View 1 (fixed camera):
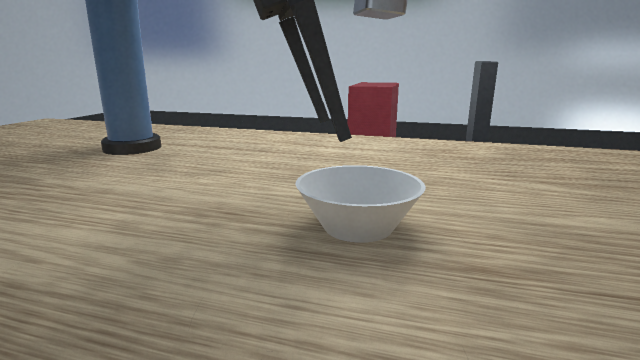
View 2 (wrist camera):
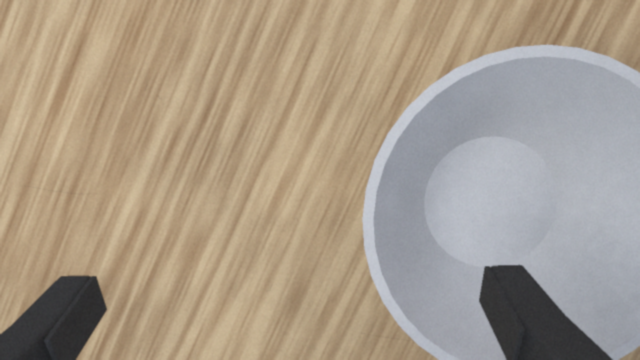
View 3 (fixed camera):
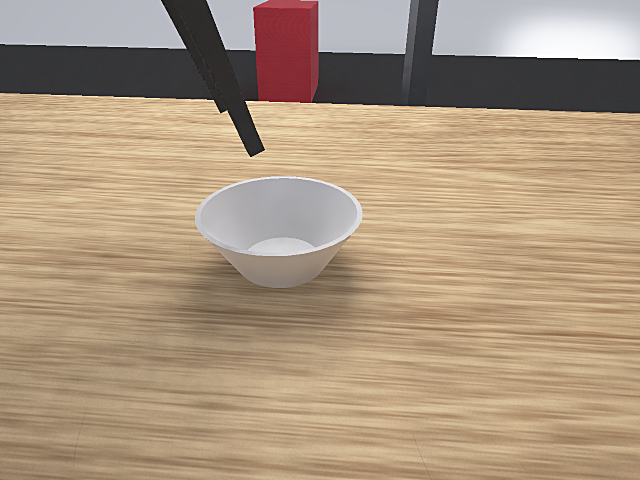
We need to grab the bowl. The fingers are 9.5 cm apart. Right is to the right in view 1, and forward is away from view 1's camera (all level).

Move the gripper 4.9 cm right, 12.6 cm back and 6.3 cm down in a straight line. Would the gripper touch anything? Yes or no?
Yes
